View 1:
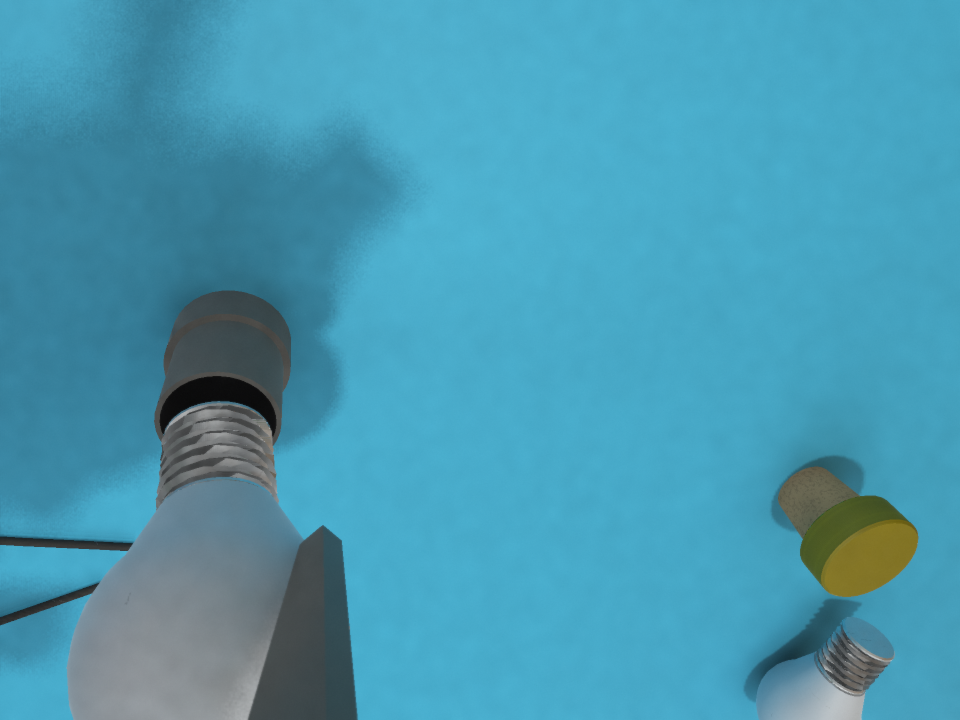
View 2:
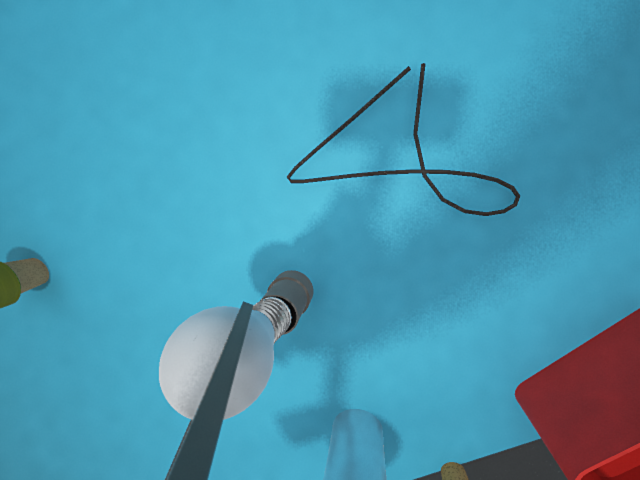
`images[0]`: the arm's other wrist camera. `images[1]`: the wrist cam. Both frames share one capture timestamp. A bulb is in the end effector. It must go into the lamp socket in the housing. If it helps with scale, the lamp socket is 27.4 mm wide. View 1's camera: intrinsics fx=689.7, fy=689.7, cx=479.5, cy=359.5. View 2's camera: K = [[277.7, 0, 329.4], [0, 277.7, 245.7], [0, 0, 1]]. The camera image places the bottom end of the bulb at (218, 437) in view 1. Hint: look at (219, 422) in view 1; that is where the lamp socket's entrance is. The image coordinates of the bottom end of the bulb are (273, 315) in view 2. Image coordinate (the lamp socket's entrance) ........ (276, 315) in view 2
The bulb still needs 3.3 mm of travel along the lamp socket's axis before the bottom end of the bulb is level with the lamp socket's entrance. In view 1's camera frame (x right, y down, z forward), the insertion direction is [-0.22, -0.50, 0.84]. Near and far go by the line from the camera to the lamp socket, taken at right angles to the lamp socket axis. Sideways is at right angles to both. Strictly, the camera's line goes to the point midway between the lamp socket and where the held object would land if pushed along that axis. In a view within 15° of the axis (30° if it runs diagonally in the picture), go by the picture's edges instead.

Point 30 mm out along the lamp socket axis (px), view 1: (205, 504)
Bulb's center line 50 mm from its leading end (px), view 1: (218, 618)
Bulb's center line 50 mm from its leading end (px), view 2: (228, 353)
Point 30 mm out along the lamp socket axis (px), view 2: (259, 341)
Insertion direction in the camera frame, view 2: [0.14, -0.25, 0.96]
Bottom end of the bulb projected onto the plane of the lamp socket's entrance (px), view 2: (275, 312)
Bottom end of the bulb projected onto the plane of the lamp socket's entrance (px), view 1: (220, 429)
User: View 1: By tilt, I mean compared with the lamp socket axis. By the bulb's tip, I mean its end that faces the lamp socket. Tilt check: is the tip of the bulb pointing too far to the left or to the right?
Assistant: left
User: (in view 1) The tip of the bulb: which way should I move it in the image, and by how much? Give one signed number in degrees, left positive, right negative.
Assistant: -6.0°
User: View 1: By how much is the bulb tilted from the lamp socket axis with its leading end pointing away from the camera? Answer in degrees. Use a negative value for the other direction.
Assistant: -7.6
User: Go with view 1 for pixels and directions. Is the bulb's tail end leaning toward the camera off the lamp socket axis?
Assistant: No
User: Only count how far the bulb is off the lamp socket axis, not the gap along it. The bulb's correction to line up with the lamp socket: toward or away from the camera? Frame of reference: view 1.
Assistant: Toward
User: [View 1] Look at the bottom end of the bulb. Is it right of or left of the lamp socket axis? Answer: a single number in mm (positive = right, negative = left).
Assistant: 0
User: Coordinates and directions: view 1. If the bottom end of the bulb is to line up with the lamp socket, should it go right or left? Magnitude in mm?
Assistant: 0 mm
